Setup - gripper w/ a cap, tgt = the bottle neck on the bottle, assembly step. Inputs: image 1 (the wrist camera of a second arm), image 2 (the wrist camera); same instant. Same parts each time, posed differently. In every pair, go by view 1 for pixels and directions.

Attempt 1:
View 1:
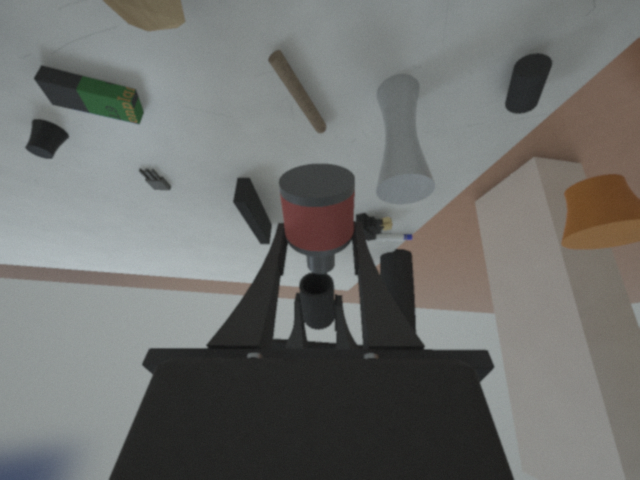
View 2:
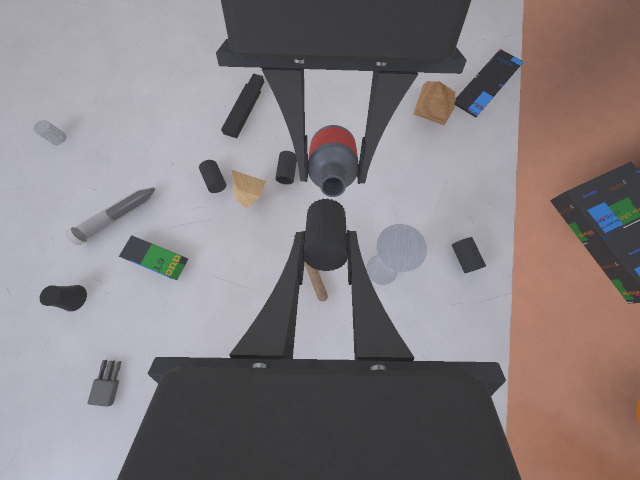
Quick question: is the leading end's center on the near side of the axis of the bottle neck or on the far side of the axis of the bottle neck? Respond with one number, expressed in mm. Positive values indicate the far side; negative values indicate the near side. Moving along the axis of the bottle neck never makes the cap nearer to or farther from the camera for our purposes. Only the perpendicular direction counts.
4.9
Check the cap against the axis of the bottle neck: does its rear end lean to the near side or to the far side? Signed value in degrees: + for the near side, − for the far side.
-1
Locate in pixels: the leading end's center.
[316, 283]
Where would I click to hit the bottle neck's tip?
[321, 264]
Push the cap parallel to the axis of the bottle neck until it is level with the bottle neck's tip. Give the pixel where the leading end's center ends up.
[314, 258]

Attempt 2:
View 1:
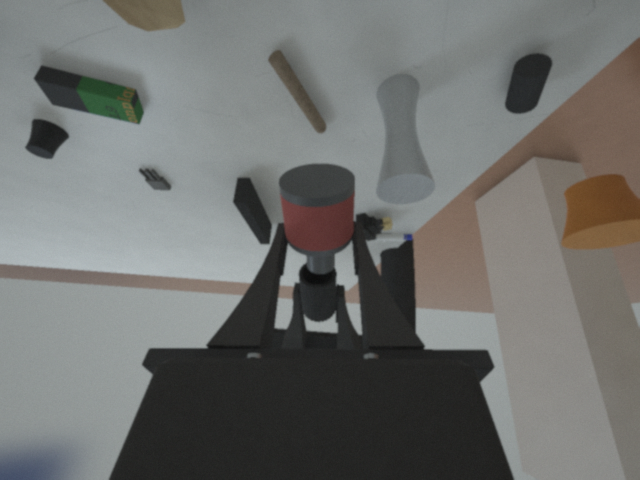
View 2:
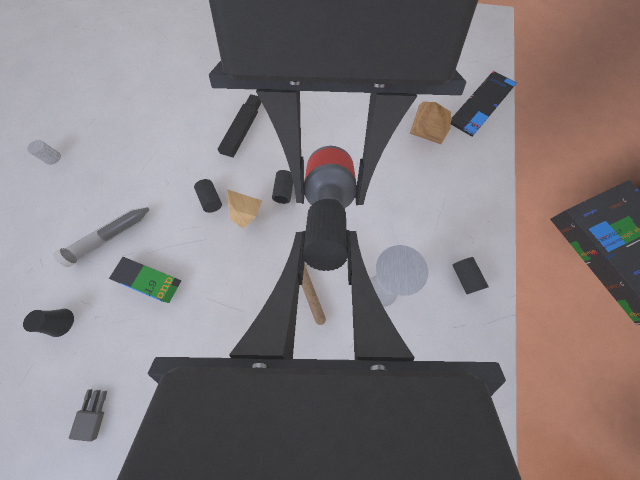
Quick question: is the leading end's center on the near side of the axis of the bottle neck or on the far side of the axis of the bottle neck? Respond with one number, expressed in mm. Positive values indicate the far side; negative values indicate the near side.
-0.2
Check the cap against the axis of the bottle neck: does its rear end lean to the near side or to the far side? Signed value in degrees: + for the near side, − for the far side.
-3
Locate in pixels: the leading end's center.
[317, 272]
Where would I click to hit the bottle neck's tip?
[321, 264]
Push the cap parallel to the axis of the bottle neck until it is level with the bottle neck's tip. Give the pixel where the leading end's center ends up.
[317, 264]

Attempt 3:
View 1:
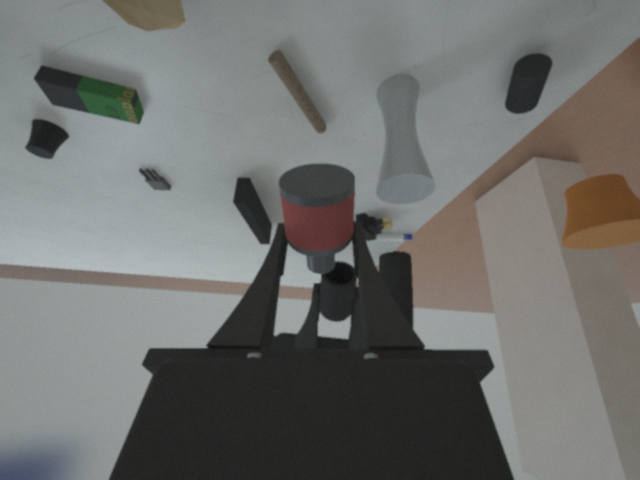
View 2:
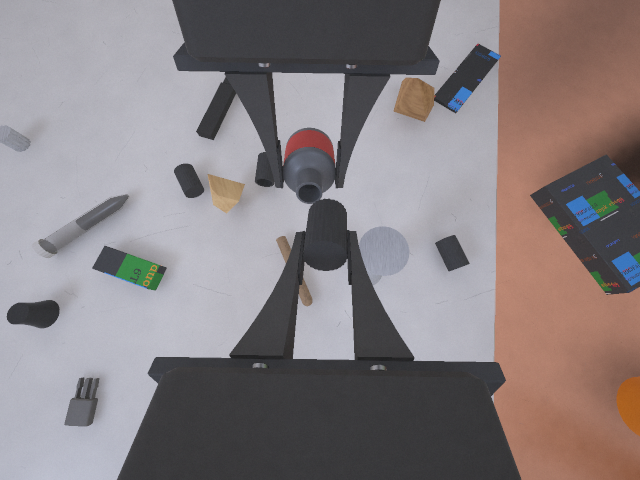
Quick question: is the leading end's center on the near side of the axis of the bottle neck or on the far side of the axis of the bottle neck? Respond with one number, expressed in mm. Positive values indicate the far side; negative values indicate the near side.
5.0
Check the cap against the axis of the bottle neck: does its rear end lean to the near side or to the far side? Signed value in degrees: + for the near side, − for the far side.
0
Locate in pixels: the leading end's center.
[339, 273]
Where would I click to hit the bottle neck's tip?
[321, 264]
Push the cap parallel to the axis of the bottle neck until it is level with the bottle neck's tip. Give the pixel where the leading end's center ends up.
[339, 257]

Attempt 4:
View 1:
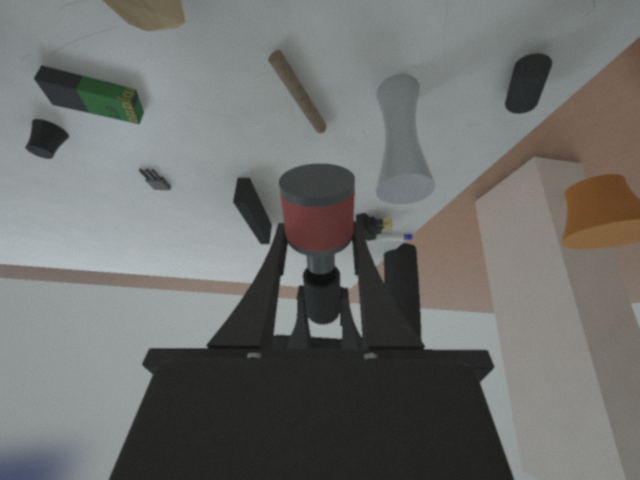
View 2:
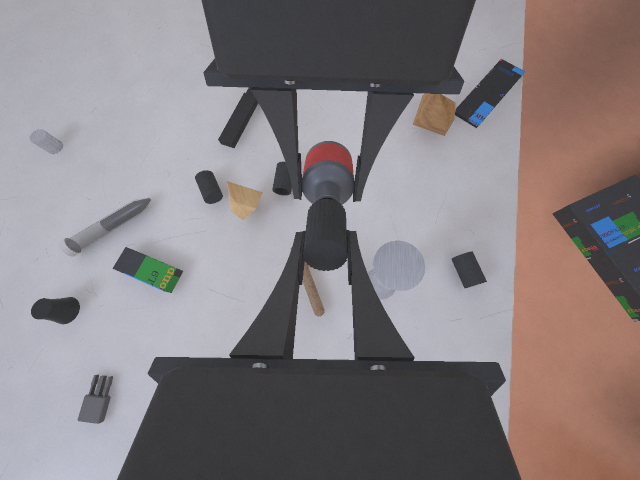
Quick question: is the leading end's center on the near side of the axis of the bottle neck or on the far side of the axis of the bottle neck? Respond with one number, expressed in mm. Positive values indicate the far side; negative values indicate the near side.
0.0
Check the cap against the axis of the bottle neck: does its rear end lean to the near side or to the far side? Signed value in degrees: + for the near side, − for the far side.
0
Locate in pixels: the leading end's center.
[321, 274]
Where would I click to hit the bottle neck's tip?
[321, 264]
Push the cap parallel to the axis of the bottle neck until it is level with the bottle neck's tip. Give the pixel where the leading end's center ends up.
[321, 264]

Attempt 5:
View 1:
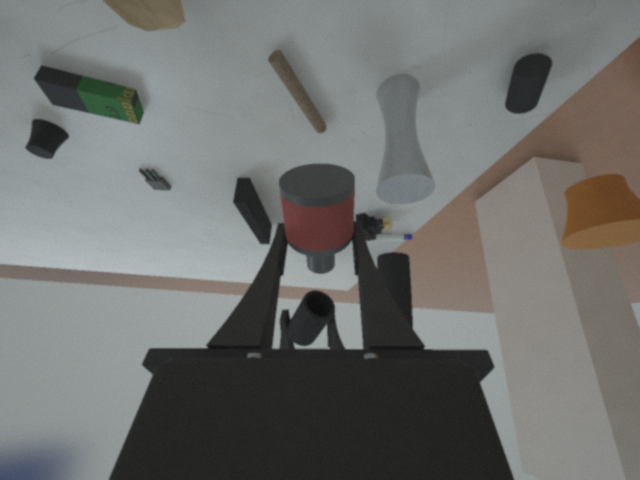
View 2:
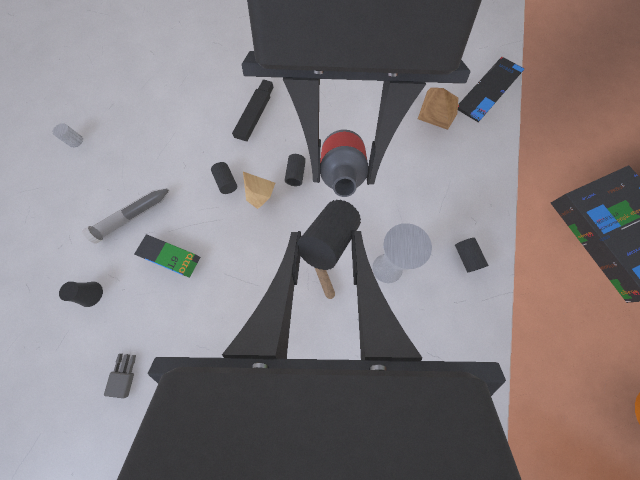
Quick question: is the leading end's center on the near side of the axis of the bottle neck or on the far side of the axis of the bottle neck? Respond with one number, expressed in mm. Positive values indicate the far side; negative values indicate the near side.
-1.3
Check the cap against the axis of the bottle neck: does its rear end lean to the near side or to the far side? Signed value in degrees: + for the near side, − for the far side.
-3
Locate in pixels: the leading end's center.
[319, 304]
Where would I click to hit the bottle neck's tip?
[321, 264]
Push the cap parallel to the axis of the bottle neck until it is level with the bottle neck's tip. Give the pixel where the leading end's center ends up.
[317, 266]
